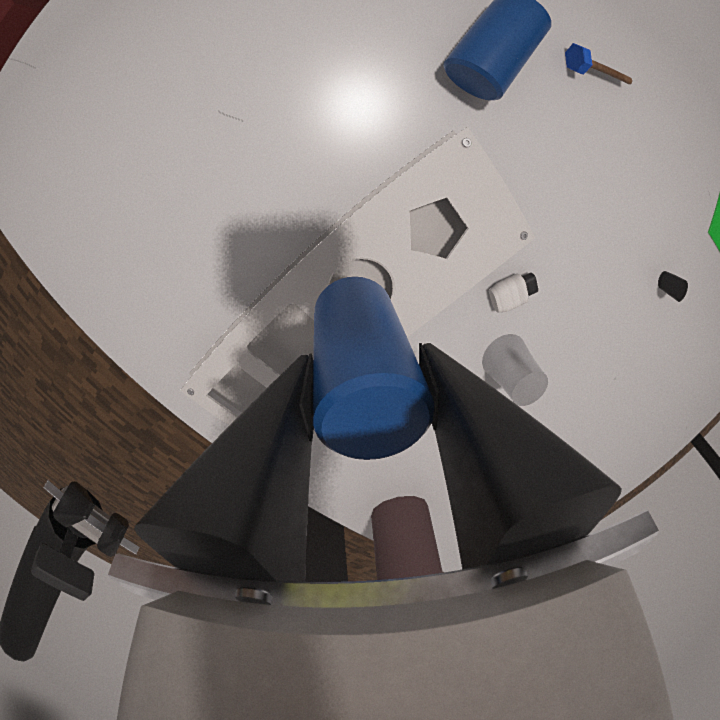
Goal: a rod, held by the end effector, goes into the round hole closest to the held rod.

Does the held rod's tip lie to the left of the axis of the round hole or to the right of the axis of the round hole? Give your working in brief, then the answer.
Tip at [353, 310], round hole at [361, 290]
Gap along the axis ≈ 27.1 mm
Pushed straight in, it lands at [348, 287]
Its miss has a component of 11.5 px left
Scale that way ≈ 2.1 px/mm
Offset = 11.5 / 2.1 = 5.5 mm
Final answer: Left
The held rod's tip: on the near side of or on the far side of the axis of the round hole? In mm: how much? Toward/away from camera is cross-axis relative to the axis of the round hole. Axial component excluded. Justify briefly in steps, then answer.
Tip at [353, 310], round hole at [361, 290]
Gap along the axis ≈ 27.1 mm
Pushed straight in, it lands at [348, 287]
Its miss has a component of 6.3 px to the near side
Scale that way ≈ 1.95 px/mm
Offset = 6.3 / 1.95 = 3.2 mm
Final answer: Near side, 3.2 mm
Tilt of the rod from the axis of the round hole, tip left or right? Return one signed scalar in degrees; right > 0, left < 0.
0
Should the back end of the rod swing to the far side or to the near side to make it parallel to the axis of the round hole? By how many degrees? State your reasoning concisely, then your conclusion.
Tip at [353, 310]
50 mm back along its center line: [370, 395]
If it were straight, that would be at [366, 388]
The difference has a component of 7.2 px to the far side
At about 2.86 px/mm, that's 7.2 / 2.86 = 2.5 mm
Its back end leans asin(2.5 / 50) = 3° that way, so its tip points to the near side
Final answer: Near side, 3°
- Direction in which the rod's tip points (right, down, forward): [-0.11, -0.59, 0.80]
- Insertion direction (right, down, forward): [-0.09, -0.55, 0.83]
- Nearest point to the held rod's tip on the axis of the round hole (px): [367, 314]
